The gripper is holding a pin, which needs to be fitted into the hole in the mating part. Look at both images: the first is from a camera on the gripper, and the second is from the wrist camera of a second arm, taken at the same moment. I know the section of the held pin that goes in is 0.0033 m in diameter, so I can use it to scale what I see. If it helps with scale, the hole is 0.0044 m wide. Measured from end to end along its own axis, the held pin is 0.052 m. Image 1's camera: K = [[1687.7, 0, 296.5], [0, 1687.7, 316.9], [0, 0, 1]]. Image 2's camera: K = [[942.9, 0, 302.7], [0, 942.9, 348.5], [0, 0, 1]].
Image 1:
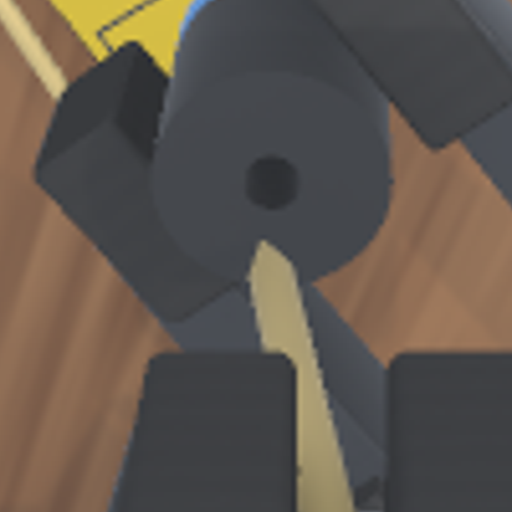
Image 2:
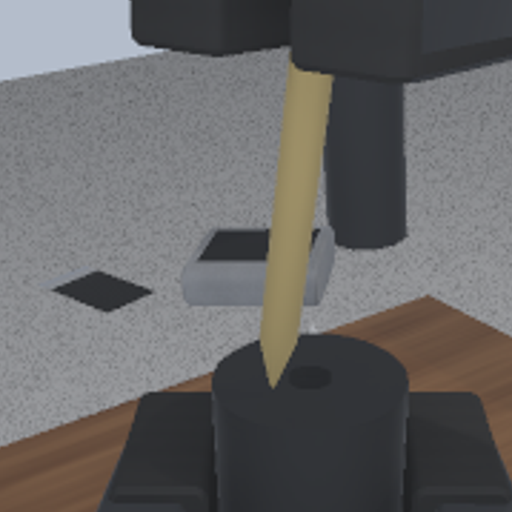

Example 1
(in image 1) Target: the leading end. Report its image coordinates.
(263, 242)

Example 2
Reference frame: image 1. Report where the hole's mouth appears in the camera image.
(271, 183)

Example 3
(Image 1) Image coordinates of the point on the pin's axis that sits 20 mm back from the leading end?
(298, 391)

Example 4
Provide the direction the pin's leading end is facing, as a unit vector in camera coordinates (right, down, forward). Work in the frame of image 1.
[-0.13, -0.53, 0.84]

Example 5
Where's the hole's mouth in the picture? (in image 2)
(309, 377)

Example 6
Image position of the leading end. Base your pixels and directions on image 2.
(272, 385)

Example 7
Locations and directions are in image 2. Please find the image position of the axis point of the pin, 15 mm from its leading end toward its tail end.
(291, 234)

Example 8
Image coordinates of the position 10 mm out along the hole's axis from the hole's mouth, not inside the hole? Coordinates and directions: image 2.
(309, 277)

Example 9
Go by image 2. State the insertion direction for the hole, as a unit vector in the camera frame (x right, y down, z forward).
[0.00, 0.88, 0.47]

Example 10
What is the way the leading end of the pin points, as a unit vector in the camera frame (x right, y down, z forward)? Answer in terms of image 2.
[-0.11, 0.83, 0.55]

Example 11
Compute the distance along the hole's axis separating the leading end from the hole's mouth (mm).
1.0

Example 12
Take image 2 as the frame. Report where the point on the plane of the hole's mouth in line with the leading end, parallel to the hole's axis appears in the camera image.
(273, 395)

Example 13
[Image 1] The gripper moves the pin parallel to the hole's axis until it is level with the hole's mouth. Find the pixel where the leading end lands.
(264, 236)

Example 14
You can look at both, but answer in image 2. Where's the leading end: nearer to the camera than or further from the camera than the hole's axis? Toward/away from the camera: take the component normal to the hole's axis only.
Nearer

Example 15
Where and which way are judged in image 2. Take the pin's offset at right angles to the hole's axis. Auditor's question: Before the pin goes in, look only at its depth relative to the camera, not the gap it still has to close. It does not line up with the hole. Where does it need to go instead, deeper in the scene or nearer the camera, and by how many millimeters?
Deeper in the scene, 3.2 mm

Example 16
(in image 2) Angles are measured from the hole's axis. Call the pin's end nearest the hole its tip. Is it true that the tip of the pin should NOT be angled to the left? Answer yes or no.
yes

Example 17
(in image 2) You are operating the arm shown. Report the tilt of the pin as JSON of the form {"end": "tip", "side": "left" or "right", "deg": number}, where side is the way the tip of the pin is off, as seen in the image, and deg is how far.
{"end": "tip", "side": "left", "deg": 7}

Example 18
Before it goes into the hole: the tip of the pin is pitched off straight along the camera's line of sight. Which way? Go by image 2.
Away from the lens

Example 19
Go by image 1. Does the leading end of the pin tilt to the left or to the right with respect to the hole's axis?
Left

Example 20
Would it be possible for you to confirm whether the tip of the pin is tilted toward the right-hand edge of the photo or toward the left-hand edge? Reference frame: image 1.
It is tilted toward the left-hand edge.
